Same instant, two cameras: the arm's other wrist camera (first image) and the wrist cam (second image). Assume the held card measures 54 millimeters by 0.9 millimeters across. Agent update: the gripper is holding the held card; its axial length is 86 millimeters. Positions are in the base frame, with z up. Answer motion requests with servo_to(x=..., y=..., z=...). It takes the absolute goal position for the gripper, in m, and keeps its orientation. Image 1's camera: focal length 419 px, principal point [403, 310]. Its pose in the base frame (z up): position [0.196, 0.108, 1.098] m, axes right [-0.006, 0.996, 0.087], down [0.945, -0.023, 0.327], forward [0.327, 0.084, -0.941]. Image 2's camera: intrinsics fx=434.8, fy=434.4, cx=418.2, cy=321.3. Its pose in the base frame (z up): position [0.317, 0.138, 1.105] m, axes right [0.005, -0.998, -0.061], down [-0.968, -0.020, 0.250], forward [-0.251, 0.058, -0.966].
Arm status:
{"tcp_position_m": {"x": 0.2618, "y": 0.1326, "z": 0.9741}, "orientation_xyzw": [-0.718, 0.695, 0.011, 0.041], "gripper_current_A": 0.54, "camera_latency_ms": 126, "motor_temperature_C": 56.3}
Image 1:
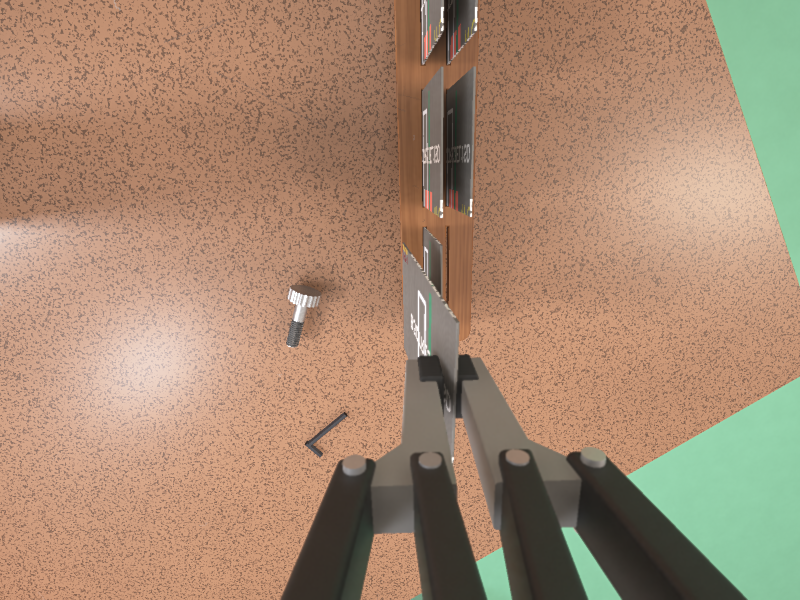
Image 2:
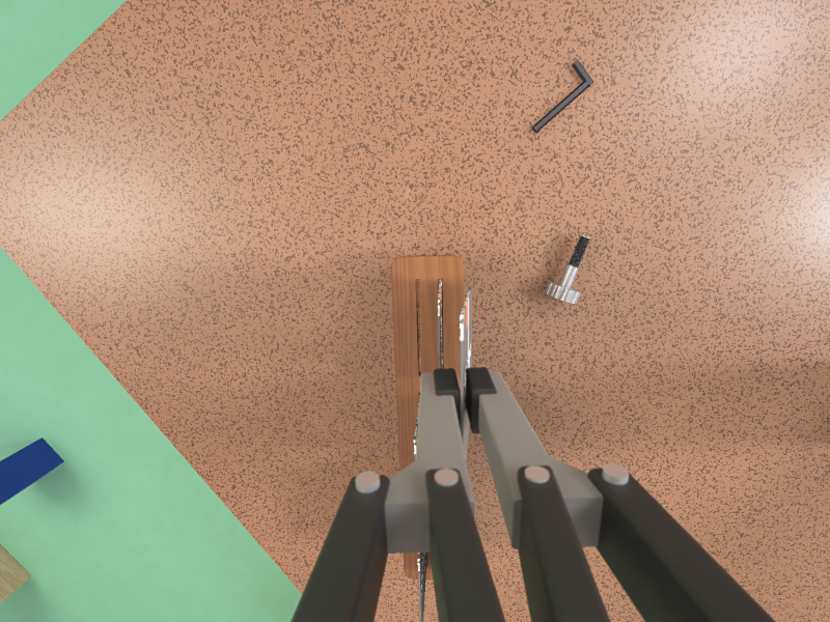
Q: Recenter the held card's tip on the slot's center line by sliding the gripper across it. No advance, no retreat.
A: servo_to(x=0.2596, y=0.1591, z=0.9741)
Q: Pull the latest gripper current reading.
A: 0.54 A
